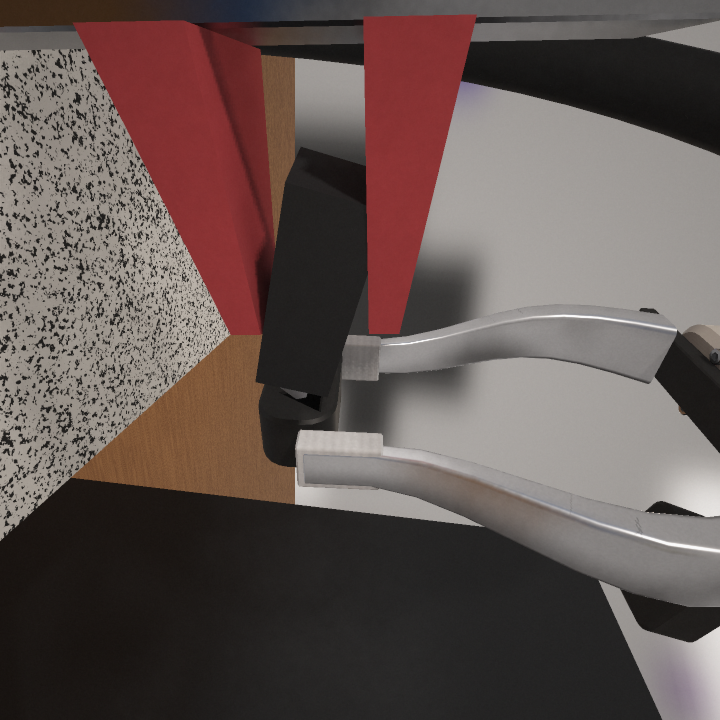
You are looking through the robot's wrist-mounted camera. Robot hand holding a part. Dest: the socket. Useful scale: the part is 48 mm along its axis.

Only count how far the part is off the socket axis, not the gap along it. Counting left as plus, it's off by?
4 mm

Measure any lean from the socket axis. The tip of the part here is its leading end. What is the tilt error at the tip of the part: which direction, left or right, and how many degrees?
Left, 11.0°

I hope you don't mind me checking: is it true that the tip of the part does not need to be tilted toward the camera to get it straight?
No

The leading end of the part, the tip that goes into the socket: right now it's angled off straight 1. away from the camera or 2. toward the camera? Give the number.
1

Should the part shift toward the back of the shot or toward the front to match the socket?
Toward the back

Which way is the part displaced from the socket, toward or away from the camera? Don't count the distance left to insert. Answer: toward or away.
toward

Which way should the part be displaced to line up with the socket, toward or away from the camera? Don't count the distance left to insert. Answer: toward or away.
away
